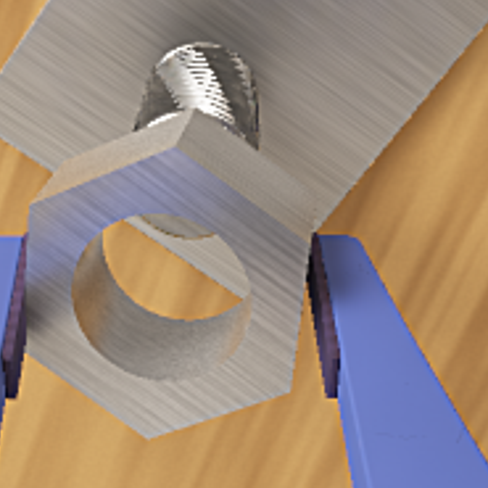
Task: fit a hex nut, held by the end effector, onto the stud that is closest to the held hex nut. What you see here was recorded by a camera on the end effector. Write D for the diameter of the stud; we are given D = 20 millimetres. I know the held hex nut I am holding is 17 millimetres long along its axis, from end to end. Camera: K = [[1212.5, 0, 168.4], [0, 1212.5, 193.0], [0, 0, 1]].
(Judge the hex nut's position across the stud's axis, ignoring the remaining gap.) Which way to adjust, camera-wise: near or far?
Near.
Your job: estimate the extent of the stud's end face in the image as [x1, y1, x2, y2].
[127, 116, 255, 236]
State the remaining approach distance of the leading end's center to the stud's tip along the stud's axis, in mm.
19 mm
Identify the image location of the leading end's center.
[183, 245]
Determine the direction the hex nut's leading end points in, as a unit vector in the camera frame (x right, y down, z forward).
[0.16, -0.33, 0.93]
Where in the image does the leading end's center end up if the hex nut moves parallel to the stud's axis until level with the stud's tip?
[190, 193]
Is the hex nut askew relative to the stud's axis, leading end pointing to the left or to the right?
Right
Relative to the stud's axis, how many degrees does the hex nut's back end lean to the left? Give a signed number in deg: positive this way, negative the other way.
+6
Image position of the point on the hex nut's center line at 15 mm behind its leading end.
[163, 292]
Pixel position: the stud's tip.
[190, 177]
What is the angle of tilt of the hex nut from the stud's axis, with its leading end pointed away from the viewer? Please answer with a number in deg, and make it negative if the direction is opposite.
+1
